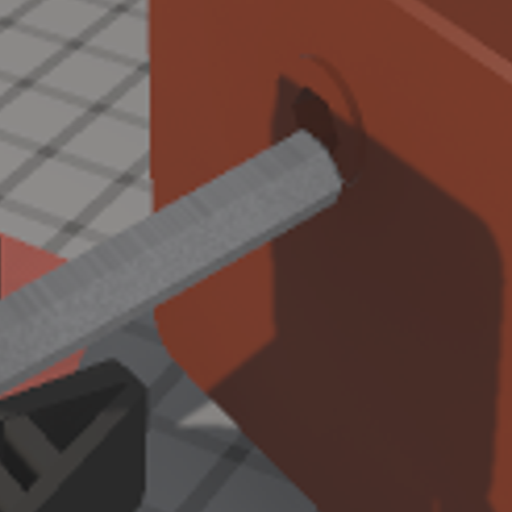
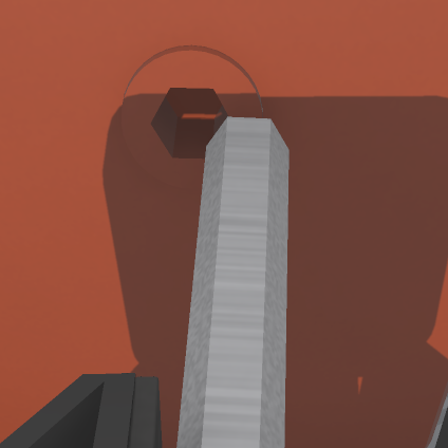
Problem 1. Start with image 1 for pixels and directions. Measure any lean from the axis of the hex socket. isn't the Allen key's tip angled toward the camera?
yes
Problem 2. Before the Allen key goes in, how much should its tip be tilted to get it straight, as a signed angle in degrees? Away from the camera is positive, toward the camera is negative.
+11°
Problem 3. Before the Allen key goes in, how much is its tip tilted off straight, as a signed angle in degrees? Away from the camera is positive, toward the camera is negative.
-11°
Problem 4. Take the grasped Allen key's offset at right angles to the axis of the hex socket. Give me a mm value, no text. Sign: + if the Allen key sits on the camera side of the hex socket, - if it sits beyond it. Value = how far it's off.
4
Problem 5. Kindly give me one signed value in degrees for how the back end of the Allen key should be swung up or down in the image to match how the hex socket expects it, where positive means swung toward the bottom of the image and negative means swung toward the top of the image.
-9°
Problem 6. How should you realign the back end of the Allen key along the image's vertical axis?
Tilt it up
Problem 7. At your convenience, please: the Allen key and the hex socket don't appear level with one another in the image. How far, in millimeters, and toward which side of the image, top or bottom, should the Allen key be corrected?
Toward the top, 4 mm
